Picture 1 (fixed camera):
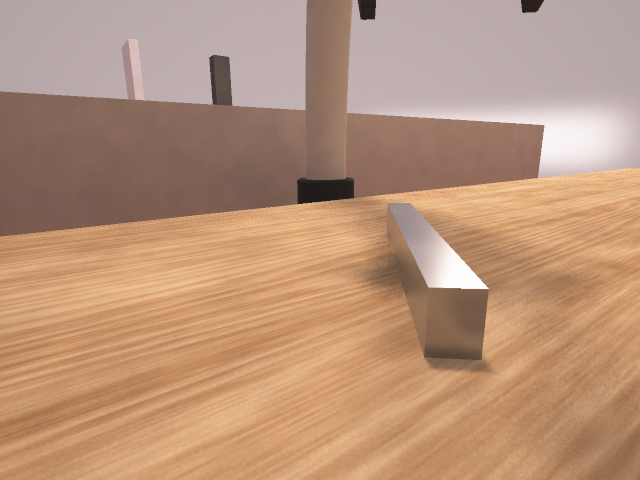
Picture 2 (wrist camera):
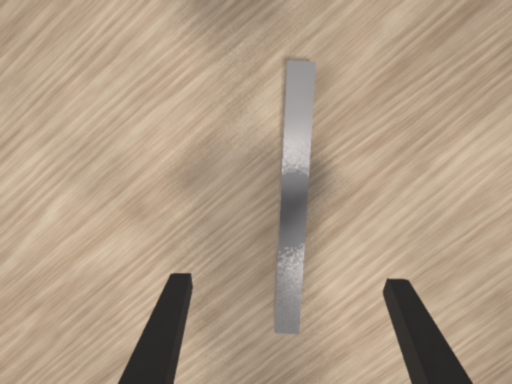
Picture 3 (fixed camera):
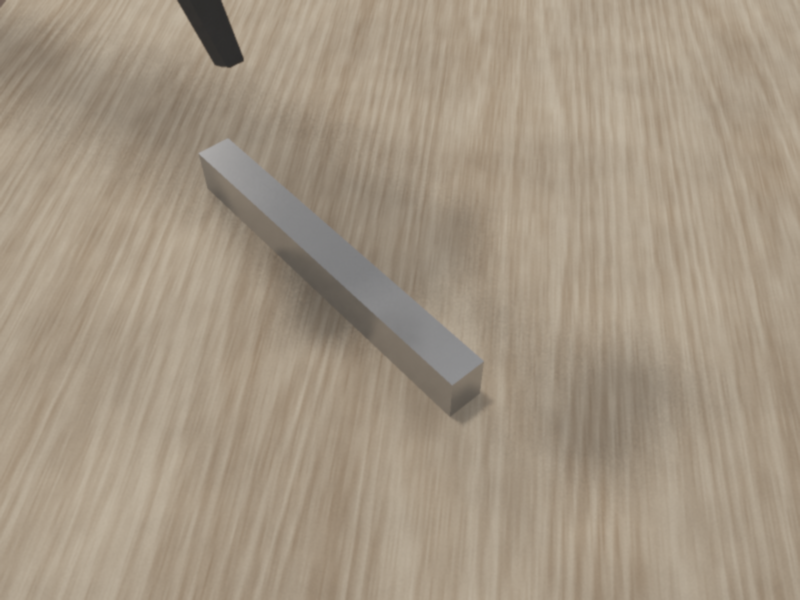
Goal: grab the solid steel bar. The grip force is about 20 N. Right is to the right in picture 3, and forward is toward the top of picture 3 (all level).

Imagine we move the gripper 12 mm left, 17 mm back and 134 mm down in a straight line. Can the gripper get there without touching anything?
No.
